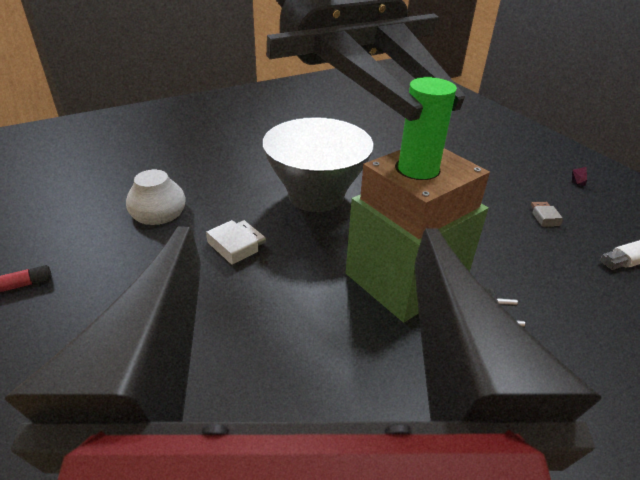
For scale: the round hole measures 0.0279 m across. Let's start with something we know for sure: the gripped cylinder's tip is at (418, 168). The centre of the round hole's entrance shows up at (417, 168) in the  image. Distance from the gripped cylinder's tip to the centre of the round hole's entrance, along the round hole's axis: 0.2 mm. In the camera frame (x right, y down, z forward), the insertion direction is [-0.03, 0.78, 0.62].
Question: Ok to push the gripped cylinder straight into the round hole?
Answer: Yes. It's lined up and straight, so guide it straight in.
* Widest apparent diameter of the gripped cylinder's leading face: 41 px
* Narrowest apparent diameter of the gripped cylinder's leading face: 20 px
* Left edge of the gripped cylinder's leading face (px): (398, 165)
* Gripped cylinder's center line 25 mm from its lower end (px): (425, 130)
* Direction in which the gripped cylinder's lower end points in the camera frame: [-0.03, 0.78, 0.62]
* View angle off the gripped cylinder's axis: 61°
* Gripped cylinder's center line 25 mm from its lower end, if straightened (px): (425, 130)
